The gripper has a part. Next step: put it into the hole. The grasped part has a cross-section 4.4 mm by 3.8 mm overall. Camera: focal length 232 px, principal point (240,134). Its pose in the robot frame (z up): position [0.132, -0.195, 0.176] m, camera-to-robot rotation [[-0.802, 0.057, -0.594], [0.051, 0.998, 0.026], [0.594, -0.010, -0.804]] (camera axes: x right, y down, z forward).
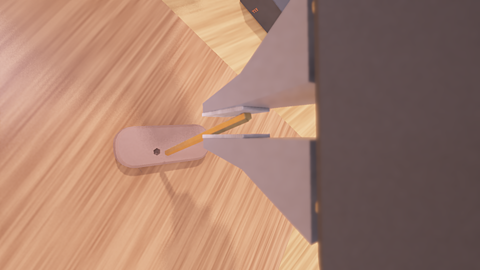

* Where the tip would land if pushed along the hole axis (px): (161,151)
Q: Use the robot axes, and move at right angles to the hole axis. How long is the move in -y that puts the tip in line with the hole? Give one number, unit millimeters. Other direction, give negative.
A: +0.2
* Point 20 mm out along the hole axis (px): (166,153)
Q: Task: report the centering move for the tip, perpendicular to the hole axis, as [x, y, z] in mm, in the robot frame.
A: [2.8, -0.2, 0.0]
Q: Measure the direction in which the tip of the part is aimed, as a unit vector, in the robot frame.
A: [0.06, 0.22, -0.97]
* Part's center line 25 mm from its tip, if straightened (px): (182,154)
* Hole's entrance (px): (156,151)
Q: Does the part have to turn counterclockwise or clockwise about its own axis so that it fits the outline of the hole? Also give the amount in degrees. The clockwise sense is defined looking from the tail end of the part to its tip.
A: Unclear from this view: somewhere between 14° clockwise and 23° counterclockwise. I'd look again from closer, or from another side.
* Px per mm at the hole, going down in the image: 1.4
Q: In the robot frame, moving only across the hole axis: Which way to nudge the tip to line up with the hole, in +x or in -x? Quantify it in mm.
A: 2.8 mm +x
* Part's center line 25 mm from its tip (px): (183,145)
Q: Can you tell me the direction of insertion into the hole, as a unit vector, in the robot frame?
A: [0.00, 0.00, -1.00]
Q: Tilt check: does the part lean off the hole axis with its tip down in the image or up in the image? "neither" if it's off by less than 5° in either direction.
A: Down
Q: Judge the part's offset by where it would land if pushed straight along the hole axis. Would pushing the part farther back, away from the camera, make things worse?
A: Yes
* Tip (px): (167,152)
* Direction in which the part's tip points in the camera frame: [-0.61, 0.23, 0.76]
